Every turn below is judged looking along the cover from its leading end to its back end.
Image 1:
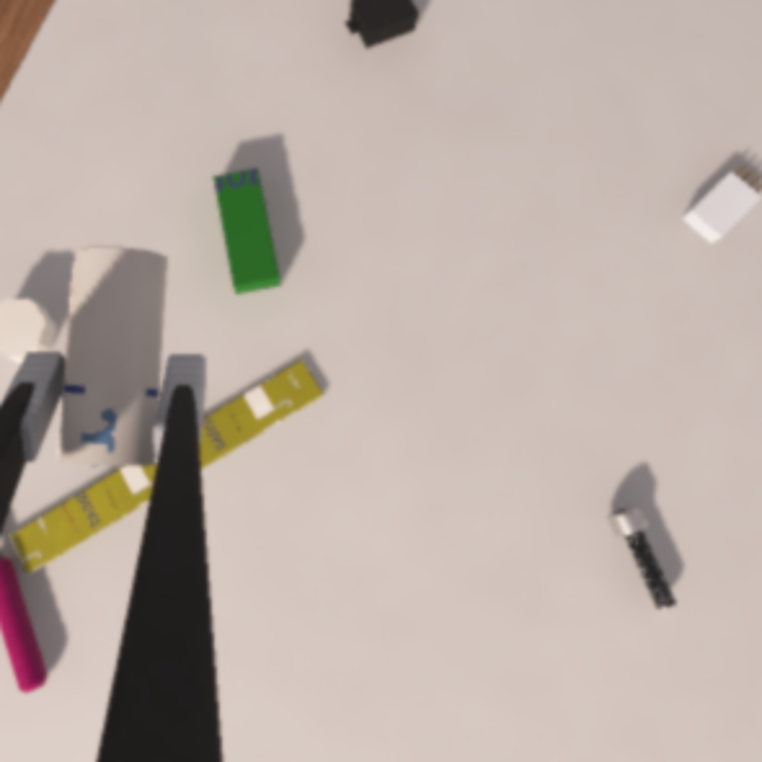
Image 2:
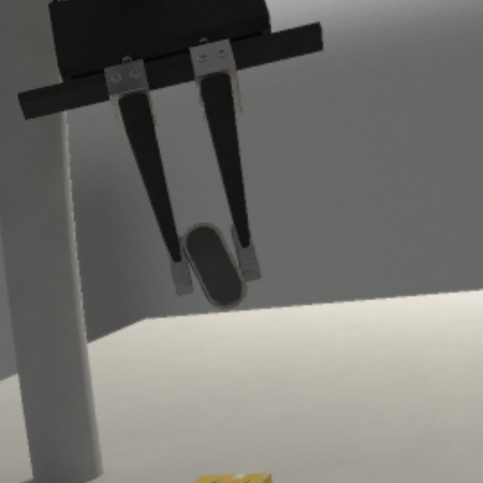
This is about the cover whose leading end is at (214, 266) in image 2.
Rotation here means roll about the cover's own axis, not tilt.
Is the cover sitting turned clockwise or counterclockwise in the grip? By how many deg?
14° counterclockwise
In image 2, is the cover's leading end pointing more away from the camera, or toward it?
Toward
